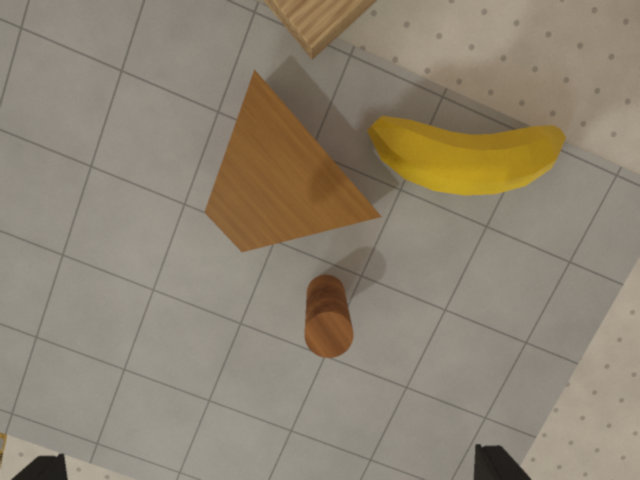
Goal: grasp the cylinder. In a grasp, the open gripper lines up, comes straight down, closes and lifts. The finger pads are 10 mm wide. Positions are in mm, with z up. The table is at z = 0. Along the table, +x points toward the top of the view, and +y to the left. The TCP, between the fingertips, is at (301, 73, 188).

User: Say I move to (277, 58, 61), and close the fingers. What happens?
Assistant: It's held firmly, and lifts cleanly.

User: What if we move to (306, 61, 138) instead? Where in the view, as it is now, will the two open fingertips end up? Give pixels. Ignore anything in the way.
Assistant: (189, 348) and (459, 342)

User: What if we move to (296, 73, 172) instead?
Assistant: (104, 447) and (450, 439)

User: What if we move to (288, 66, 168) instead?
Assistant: (142, 468) and (471, 460)

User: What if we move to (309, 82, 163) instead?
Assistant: (81, 381) and (409, 374)

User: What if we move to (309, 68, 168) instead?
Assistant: (130, 389) and (470, 381)

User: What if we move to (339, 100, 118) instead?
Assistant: (83, 230) and (331, 225)
